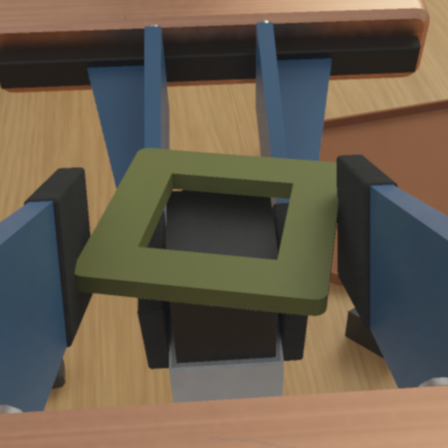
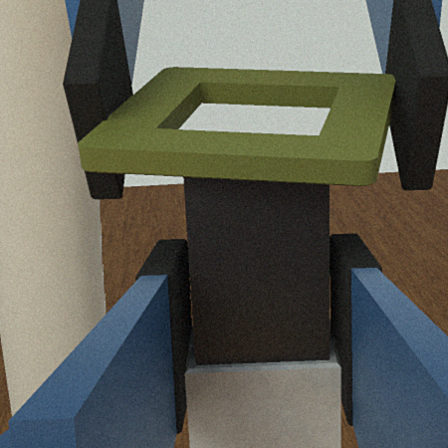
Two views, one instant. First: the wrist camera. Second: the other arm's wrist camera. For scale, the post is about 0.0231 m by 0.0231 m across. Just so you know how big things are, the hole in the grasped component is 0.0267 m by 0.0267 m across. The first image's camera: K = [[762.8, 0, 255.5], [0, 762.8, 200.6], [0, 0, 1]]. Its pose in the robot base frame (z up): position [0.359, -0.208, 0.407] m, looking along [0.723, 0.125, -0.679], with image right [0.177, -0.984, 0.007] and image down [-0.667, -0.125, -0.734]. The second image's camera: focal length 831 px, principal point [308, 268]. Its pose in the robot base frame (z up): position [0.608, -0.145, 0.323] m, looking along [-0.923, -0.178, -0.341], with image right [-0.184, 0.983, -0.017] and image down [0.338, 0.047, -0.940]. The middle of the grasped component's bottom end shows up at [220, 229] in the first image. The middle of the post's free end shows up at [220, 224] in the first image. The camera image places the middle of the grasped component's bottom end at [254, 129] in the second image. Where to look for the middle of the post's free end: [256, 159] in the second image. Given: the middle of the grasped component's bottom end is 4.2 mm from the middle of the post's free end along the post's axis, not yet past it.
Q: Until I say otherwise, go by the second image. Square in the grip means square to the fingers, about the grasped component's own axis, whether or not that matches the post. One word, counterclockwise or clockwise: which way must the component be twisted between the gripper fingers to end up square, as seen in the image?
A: counterclockwise
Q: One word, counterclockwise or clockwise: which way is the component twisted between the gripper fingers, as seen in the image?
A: clockwise
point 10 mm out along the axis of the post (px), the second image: [254, 100]
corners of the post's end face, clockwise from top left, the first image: [166, 191], [269, 186], [279, 261], [165, 267]
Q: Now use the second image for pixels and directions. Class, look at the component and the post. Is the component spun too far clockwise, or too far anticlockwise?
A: clockwise
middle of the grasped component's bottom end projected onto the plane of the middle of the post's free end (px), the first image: [221, 243]
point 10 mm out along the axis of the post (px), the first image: [218, 189]
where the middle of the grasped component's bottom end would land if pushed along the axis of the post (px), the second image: [255, 152]
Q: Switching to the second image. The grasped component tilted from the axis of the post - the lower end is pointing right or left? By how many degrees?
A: 0°
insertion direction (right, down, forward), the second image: [0.01, 0.94, 0.34]
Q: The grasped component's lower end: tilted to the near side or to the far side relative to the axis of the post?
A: far side
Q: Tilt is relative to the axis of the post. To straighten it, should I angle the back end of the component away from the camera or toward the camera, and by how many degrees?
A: Away from the camera, 9 degrees
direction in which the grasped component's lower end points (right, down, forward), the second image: [0.01, 0.88, 0.48]
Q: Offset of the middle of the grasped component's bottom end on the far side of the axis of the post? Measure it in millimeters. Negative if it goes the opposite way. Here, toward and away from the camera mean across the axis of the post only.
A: 5.8
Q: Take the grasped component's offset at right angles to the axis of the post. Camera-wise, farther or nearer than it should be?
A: Farther
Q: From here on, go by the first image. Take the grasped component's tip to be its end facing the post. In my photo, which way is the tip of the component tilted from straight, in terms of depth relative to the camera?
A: Toward the camera
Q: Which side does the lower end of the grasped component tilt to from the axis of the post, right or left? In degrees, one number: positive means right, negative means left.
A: 0
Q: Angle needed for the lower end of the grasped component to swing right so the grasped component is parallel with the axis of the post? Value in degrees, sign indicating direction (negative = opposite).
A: 0
